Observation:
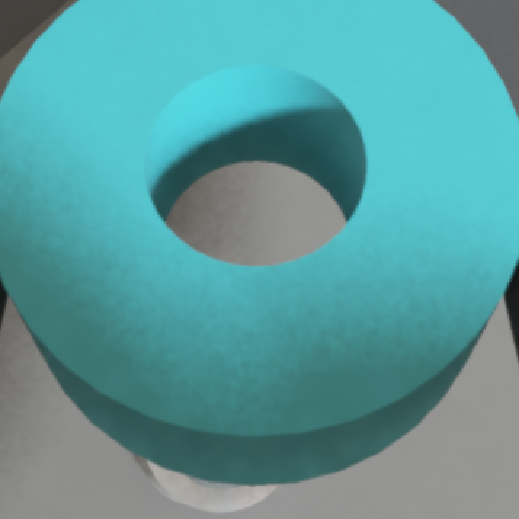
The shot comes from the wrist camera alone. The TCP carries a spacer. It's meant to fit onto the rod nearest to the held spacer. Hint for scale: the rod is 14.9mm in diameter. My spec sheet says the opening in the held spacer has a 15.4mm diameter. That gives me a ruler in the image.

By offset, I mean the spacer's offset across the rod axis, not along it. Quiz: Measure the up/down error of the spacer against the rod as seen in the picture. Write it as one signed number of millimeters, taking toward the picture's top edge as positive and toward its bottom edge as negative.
+13 mm

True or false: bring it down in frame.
True

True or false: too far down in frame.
False

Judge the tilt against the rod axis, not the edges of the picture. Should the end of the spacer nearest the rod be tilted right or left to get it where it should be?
left

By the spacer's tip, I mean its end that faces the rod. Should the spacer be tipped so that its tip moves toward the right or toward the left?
Its tip should move toward the left.

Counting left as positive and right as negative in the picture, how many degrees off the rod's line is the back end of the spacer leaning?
7°

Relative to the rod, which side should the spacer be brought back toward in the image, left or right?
Left

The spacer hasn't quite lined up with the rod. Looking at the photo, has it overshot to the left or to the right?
It has overshot to the right.

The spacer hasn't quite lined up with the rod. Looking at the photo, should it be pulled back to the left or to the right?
It should be pulled back to the left.

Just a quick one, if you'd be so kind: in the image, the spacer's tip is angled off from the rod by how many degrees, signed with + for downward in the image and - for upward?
+11°

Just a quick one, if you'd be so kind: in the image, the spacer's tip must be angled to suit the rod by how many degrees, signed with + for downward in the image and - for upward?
-11°
